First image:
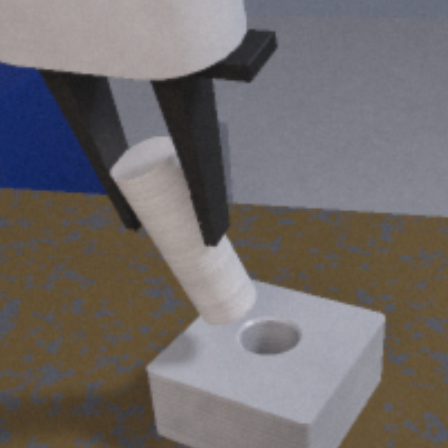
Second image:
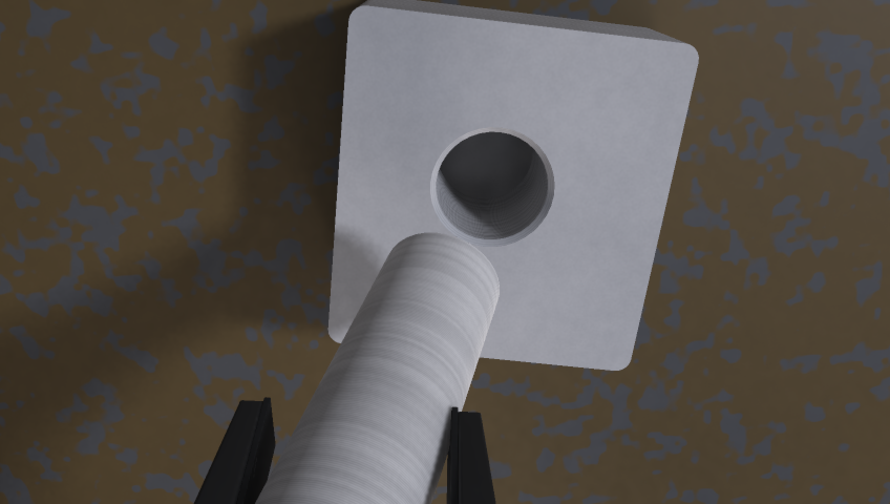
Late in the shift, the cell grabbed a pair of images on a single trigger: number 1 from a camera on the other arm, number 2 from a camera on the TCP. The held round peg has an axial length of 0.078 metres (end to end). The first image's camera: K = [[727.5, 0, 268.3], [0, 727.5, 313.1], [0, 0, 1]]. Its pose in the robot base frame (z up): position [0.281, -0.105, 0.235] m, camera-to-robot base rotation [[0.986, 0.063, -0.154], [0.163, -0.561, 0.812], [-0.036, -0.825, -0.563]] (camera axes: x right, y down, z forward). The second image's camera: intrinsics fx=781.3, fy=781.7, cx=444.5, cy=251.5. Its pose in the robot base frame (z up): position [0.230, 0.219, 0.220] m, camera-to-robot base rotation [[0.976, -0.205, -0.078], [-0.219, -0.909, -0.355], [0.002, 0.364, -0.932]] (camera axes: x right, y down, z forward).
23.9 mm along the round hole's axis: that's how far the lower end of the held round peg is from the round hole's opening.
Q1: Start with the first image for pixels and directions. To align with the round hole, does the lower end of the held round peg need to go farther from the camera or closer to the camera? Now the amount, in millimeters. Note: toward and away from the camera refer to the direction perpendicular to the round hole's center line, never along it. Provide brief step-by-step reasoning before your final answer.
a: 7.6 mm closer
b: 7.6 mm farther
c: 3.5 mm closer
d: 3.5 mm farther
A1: The first image: tip at (228, 303), round hole at (269, 335)
The second image: tip at (441, 281), round hole at (492, 188)
Let g be the gap along the axis, d the offset away from the first image's camera, and s the offset to the right in the first image
s ≈ -17.2 mm
In the first image it looks 14.6 mm out along the axis: 0.81 g + 0.59 d + 0.02 s = 14.6
In the second image it looks 17.8 mm out along the axis: 0.29 g - 0.93 d - 0.22 s = 17.8
Solving: g = 24.0 mm, d = -7.6 mm
So: b

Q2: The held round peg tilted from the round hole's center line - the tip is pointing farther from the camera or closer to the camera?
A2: farther

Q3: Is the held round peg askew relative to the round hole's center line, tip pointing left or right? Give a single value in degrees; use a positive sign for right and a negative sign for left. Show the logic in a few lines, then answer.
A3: Tip at (228, 303)
50 mm back along its center line: (176, 215)
If it were straight, that would be at (220, 198)
The difference has a component of 44.0 px left
At about 2.54 px/mm, that's 44.0 / 2.54 = 17.3 mm
Its tail end leans asin(17.3 / 50) = 20° that way, so its tip points right
So: 20
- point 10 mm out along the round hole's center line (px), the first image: (268, 317)
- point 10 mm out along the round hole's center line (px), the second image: (494, 201)
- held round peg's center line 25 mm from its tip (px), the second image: (408, 358)
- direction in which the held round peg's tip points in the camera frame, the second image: [0.26, -0.58, 0.77]
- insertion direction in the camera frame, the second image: [0.00, -0.36, 0.93]
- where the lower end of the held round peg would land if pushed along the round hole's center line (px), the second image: (441, 243)
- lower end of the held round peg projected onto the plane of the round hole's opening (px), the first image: (232, 347)

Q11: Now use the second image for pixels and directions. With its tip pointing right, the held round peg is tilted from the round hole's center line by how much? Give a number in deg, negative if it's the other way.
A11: 16
